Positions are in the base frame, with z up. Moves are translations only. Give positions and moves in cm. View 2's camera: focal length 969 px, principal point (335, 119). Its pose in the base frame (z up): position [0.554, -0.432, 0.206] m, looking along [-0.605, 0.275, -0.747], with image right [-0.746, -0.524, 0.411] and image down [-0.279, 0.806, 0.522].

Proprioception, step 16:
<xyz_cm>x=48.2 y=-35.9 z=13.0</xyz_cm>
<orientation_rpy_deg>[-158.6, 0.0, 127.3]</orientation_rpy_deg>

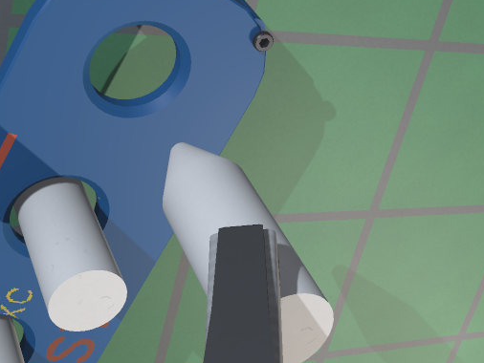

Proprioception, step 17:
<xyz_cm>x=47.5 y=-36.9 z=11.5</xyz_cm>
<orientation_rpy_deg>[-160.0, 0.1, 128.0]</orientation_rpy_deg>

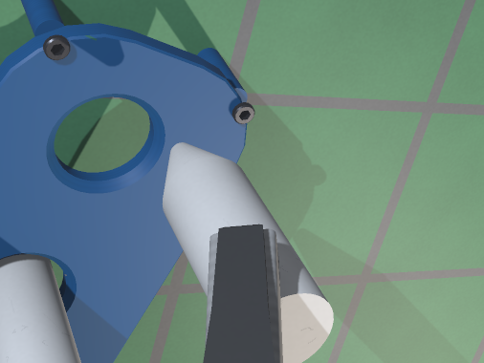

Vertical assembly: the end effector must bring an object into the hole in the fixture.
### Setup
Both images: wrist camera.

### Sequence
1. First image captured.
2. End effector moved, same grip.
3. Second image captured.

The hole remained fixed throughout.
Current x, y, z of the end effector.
x=47.5 y=-36.9 z=11.5
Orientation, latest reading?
[-160.0, 0.1, 128.0]
